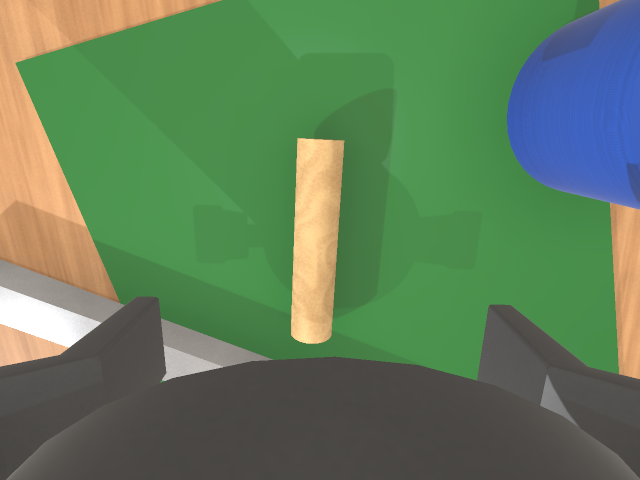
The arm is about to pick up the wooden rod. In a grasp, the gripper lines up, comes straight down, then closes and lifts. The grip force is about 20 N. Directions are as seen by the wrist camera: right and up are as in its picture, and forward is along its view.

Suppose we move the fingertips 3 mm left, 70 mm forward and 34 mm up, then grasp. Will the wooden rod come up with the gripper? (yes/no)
no
